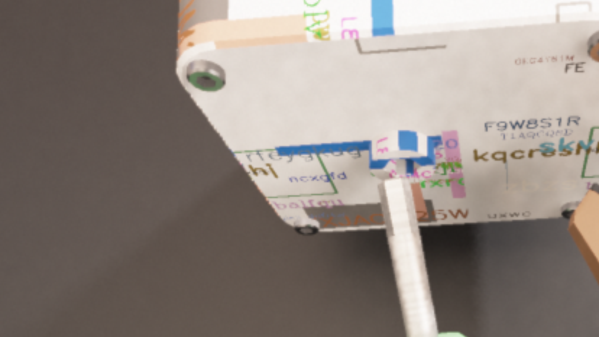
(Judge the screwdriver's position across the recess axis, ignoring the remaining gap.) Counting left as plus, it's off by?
2 mm
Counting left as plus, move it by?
-2 mm
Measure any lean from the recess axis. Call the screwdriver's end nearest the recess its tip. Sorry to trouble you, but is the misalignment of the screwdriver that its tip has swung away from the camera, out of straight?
No
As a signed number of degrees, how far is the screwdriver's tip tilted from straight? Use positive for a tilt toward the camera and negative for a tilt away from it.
+20.9°
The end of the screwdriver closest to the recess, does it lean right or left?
It leans left.
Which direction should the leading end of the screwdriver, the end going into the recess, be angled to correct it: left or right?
right
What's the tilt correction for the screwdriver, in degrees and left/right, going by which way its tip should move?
10.1° right
